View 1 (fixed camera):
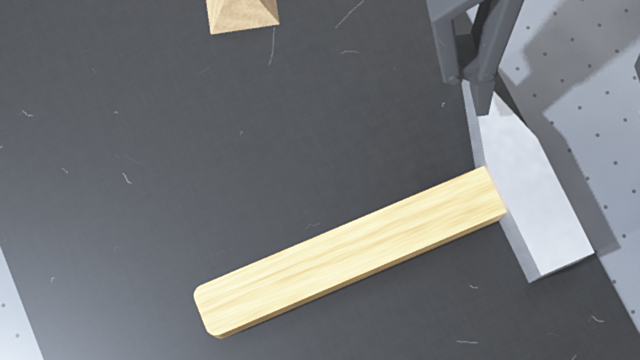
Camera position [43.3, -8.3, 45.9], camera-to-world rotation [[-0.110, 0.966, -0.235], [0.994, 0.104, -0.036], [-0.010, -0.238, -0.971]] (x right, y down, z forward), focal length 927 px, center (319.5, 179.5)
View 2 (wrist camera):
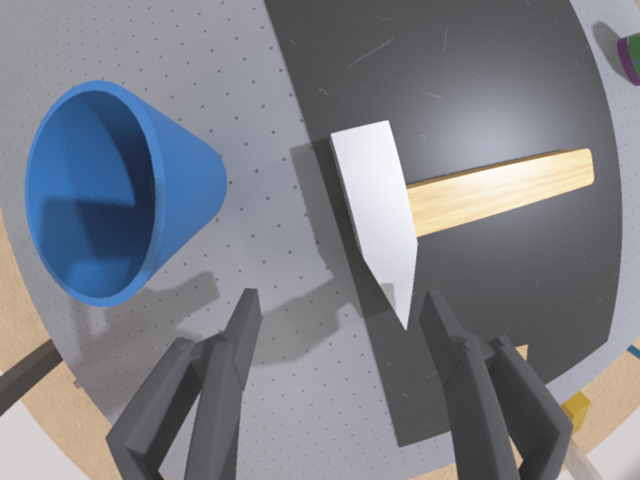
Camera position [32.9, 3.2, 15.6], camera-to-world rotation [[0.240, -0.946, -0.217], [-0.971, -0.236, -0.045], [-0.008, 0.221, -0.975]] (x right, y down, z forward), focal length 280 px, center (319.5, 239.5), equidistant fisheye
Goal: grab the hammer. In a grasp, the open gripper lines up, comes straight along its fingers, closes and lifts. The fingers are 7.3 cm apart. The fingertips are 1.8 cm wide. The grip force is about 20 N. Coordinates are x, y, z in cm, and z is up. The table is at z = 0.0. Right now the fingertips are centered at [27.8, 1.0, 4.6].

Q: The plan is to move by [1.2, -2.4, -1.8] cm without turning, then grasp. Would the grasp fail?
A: Yes
